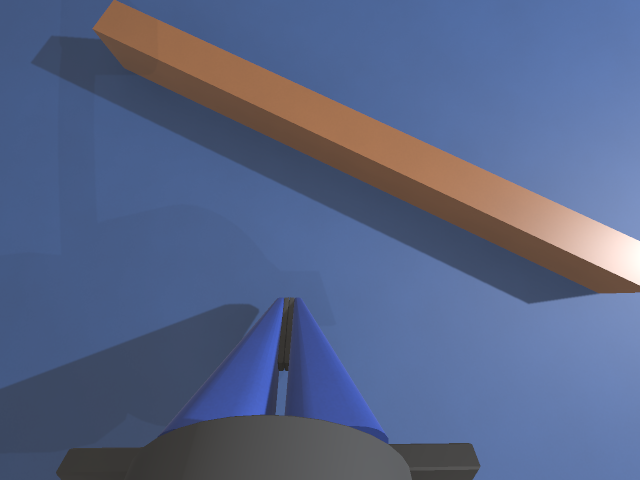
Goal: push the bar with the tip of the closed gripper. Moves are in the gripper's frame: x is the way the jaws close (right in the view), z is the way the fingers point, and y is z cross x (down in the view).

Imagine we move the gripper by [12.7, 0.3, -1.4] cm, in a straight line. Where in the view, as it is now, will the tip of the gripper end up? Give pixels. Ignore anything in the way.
[603, 329]

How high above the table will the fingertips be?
2.1 cm

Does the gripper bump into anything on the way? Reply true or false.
false
